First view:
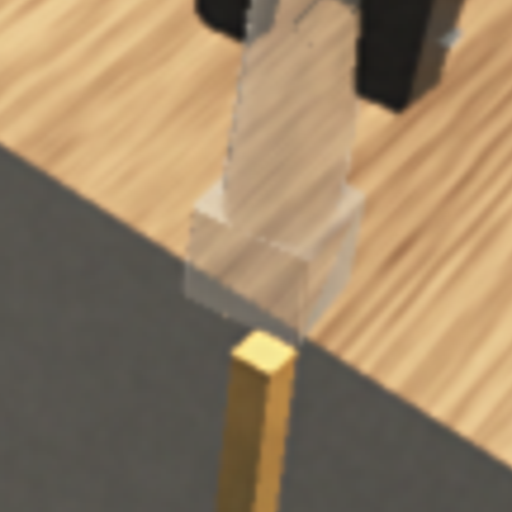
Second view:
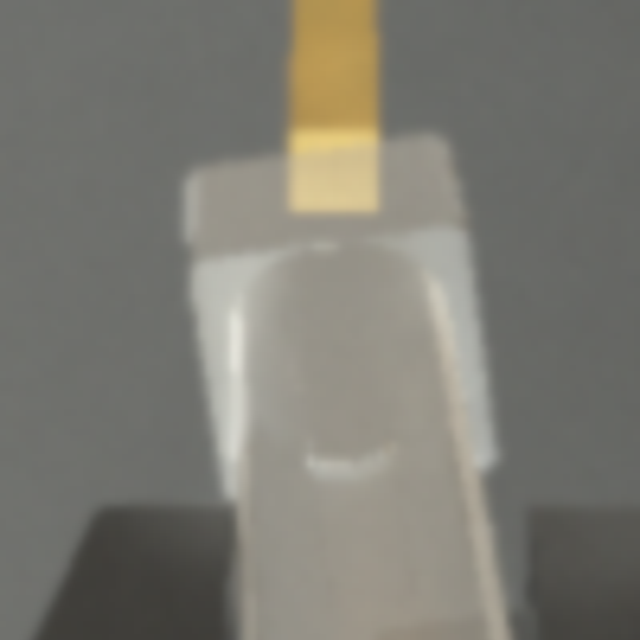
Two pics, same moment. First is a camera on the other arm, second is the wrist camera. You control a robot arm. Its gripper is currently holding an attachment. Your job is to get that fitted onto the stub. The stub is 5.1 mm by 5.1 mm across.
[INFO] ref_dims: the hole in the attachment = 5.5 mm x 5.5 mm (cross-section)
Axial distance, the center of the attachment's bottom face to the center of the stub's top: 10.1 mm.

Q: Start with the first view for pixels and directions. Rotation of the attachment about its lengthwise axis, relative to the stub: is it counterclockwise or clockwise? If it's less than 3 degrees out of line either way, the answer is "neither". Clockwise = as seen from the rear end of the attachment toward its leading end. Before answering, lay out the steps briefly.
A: Across its leading end, its midline runs from (208, 261) to (323, 315)
Matched to the stub, that would run from (212, 256) to (319, 319)
So it's rolled about 7° counterclockwise
Answer: counterclockwise
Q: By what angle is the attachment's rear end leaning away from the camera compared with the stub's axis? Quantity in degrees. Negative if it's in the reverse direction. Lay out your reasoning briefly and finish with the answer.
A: If it were straight, the attachment would be seen about 51° from end-on
It's seen about 50° from end-on
Its rear end leans 51 - 50 = 1° closer to the camera, so its leading end points farther from the camera
Answer: -1
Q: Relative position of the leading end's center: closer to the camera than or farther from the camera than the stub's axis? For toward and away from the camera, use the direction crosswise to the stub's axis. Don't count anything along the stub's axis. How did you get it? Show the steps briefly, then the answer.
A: The first view: leading end at (265, 287), stub at (264, 351)
The second view: leading end at (333, 266), stub at (334, 171)
Let g be the gap along the axis, d the offset away from the first view's camera, and s the offset to the right in the first view
s ≈ -0.7 mm
In the first view it looks 6.9 mm out along the axis: 0.76 g + 0.65 d = 6.9
In the second view it looks 5.2 mm out along the axis: 0.4 g - 0.79 d - 0.47 s = 5.2
Solving: g = 10.0 mm, d = -1.1 mm
Answer: closer
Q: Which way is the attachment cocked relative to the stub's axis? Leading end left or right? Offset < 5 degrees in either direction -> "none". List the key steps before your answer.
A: Leading end at (265, 287)
30 mm back along its center line: (303, 68)
If it were straight, that would be at (291, 63)
The difference has a component of 13.4 px right
At about 9.79 px/mm, that's 13.4 / 9.79 = 1.4 mm
Its rear end leans asin(1.4 / 30) = 3° that way, so its leading end points left
Answer: none
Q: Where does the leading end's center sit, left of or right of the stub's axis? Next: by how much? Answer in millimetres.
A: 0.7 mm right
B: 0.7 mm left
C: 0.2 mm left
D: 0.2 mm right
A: B
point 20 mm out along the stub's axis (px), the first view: (280, 210)
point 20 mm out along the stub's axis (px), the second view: (333, 324)
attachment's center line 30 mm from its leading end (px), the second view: (364, 540)
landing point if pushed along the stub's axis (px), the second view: (334, 192)
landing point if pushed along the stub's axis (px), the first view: (257, 357)
